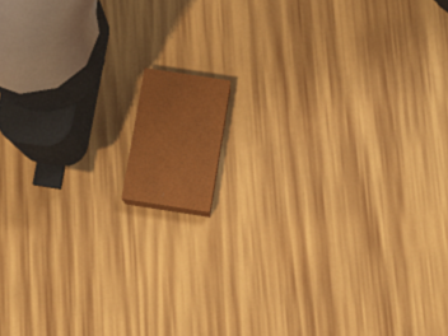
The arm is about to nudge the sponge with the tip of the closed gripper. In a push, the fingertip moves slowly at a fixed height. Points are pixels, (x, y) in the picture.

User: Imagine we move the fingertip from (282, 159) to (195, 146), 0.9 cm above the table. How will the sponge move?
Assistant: It slides along with almost no turn.
